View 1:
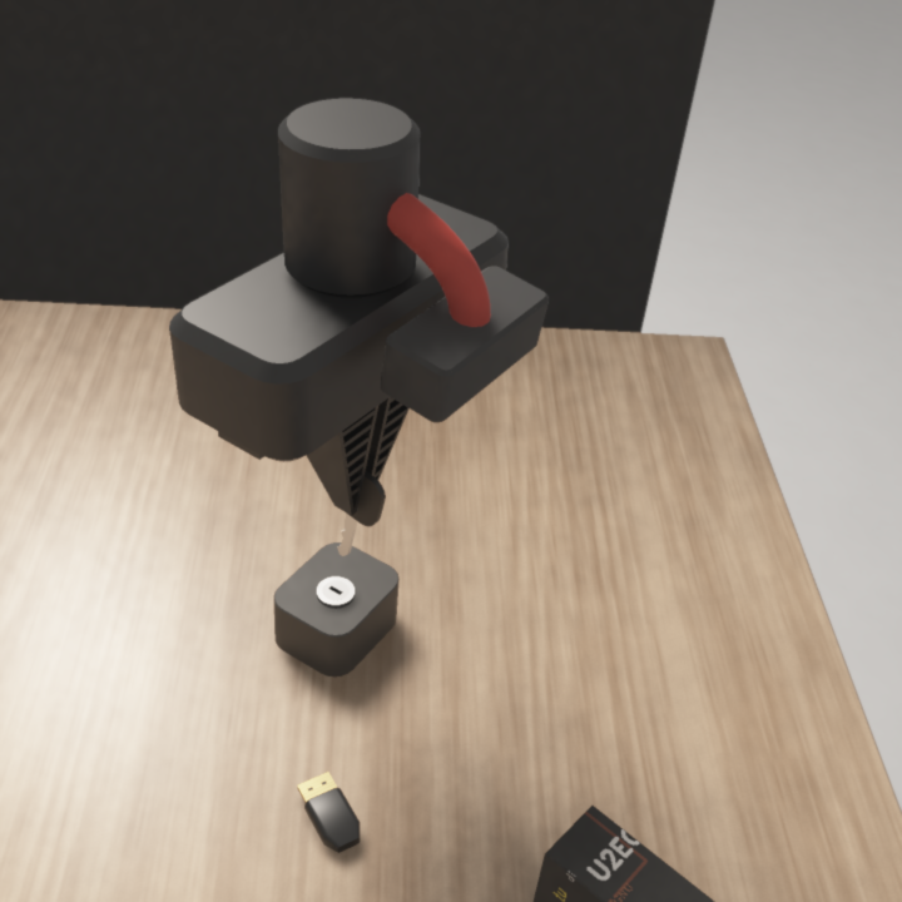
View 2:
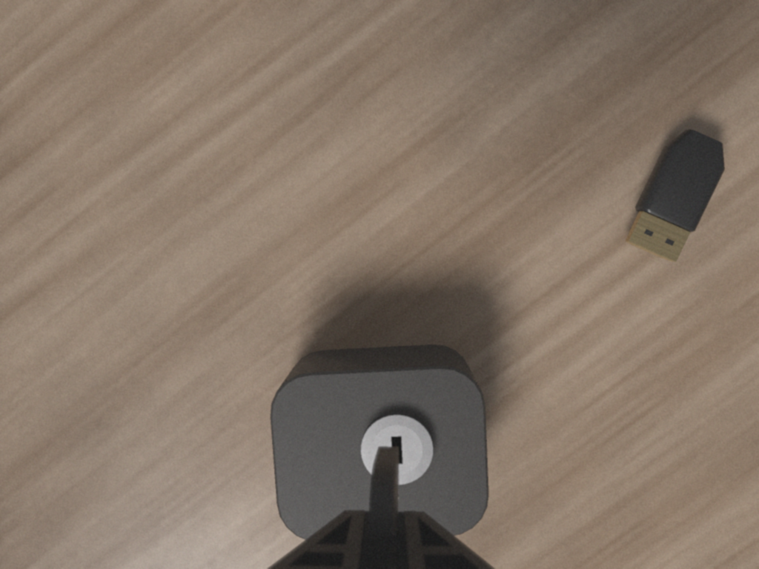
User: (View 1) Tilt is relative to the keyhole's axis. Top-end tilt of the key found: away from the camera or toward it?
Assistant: The top end is tilted 4° toward the camera.

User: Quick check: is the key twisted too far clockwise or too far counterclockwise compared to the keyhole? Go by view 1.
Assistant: clockwise

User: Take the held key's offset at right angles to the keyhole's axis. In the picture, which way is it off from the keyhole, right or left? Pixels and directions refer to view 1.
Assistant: right

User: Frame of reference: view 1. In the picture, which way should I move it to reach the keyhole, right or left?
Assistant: left

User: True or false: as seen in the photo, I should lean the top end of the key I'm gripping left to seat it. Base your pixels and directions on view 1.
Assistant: True

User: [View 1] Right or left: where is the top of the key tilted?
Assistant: right

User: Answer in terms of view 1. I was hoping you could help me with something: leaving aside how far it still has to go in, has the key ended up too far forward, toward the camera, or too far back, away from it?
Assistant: forward
